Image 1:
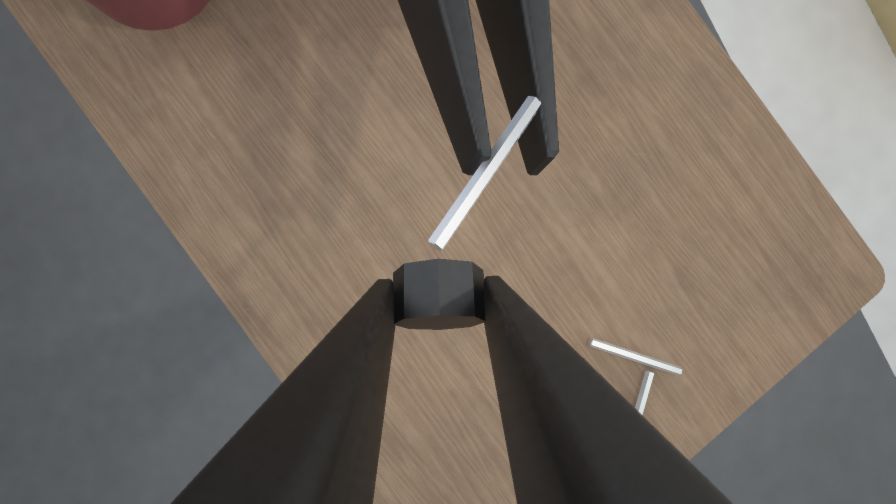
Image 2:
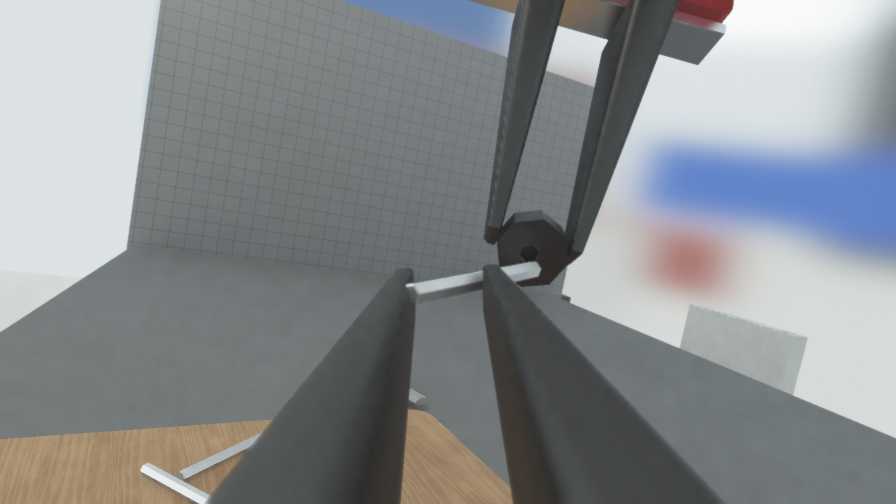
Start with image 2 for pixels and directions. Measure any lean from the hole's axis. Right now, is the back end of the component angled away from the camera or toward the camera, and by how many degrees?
Toward the camera, 18 degrees
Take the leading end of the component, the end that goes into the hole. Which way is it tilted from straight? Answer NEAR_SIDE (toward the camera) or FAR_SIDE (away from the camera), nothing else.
FAR_SIDE
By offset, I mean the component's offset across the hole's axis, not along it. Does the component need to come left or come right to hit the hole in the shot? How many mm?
Left, 1 mm
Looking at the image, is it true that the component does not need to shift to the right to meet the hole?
Yes
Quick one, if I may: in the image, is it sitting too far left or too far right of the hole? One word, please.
right
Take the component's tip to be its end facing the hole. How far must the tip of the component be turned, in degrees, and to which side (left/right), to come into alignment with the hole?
30 degrees, left
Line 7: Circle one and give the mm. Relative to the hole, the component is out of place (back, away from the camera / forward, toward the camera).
Back, away from the camera, 3 mm
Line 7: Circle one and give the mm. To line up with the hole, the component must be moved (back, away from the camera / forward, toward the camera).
Forward, toward the camera, 3 mm
